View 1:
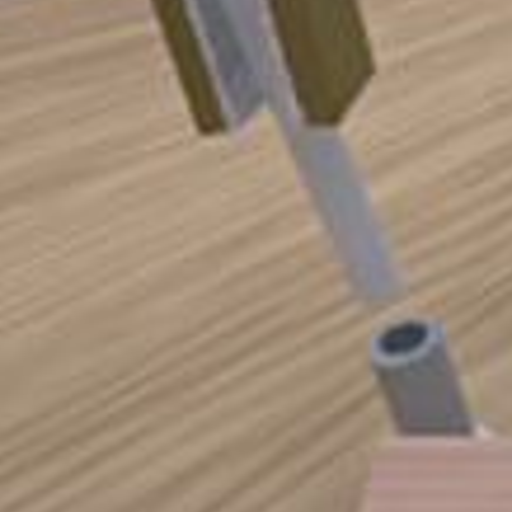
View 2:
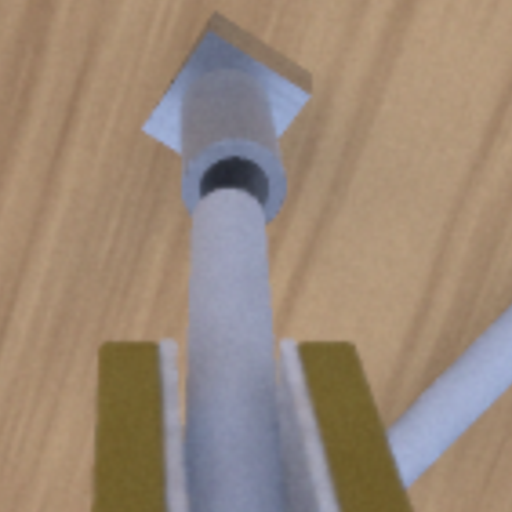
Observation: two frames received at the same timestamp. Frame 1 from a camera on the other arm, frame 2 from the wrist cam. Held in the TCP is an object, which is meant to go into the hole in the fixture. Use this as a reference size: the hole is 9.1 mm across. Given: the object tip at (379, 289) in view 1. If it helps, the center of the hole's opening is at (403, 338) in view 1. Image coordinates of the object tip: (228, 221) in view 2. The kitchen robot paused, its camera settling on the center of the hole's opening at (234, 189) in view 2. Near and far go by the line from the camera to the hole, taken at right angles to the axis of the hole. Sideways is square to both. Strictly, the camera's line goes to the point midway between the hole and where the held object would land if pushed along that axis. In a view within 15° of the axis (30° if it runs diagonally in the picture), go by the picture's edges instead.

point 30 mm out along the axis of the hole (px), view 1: (352, 197)
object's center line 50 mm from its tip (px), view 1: (271, 41)
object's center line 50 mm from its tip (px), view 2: (232, 490)
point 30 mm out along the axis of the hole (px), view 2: (246, 301)
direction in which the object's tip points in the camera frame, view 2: [0.07, -0.53, 0.84]
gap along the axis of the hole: 11 mm
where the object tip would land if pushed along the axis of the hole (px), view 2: (224, 186)
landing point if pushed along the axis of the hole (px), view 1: (397, 337)
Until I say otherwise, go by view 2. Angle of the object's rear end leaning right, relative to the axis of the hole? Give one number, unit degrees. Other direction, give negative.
-2
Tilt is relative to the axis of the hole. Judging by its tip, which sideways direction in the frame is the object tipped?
Right
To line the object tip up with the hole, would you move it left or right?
right
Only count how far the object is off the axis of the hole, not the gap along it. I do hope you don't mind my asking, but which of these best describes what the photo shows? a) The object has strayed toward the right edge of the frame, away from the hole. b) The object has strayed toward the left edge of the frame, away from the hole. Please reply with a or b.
b
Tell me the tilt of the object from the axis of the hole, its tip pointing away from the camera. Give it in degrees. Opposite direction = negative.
-2
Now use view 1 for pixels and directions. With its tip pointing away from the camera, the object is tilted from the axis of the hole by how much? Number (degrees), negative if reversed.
+2
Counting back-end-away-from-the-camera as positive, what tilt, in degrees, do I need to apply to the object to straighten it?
2 degrees
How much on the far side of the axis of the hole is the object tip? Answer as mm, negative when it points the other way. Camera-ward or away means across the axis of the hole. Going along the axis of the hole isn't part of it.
+1
